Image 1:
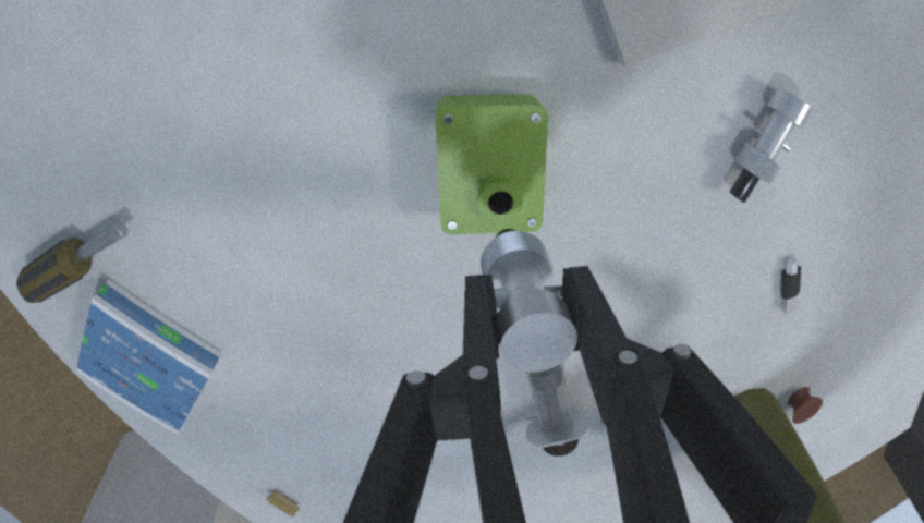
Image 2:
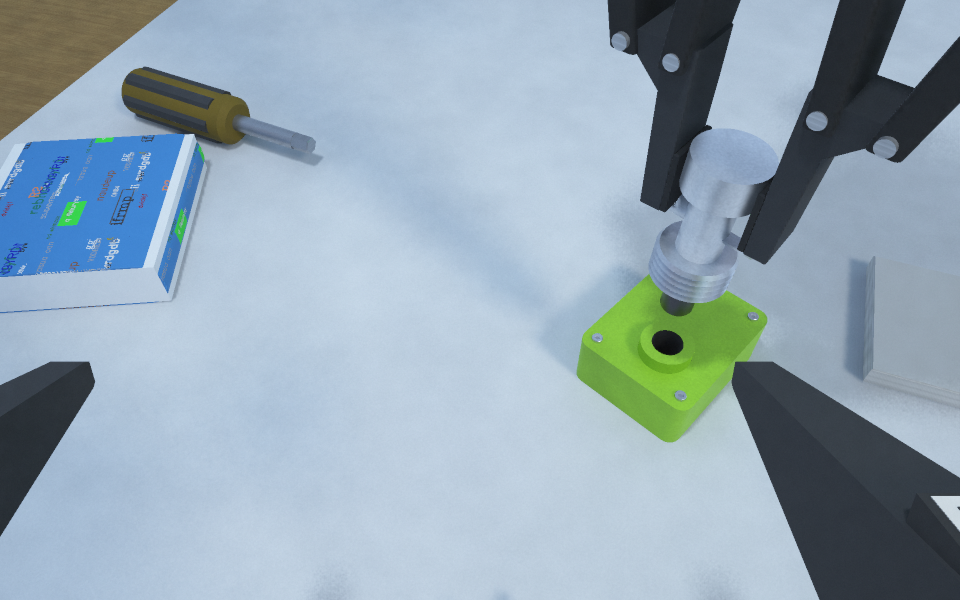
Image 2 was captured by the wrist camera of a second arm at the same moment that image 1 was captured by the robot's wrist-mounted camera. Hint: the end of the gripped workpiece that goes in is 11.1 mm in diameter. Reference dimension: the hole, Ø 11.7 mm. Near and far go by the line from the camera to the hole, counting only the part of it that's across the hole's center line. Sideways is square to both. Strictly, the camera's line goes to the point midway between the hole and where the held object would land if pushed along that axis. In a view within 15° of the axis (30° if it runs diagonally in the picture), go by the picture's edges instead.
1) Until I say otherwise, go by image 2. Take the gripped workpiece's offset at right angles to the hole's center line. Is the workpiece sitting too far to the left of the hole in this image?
Yes
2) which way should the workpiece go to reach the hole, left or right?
right
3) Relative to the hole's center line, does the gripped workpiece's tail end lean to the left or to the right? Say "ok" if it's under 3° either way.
ok
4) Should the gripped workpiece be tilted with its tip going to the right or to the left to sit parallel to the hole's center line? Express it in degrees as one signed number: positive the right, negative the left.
+2
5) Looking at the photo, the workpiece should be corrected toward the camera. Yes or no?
No
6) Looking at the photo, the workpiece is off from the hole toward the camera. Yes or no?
Yes
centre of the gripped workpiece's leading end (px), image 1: (507, 239)
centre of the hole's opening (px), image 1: (500, 202)
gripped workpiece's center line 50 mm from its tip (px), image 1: (530, 315)
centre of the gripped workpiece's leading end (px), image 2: (676, 304)
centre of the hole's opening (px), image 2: (667, 342)
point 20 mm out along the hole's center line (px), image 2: (679, 308)
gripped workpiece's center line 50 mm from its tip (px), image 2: (718, 194)
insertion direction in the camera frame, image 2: [0.01, 0.65, 0.76]
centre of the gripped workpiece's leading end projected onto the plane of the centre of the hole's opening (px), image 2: (661, 349)
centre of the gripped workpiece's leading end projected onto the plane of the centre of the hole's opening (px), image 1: (501, 211)
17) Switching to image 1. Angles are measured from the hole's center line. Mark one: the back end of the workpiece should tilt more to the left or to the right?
left
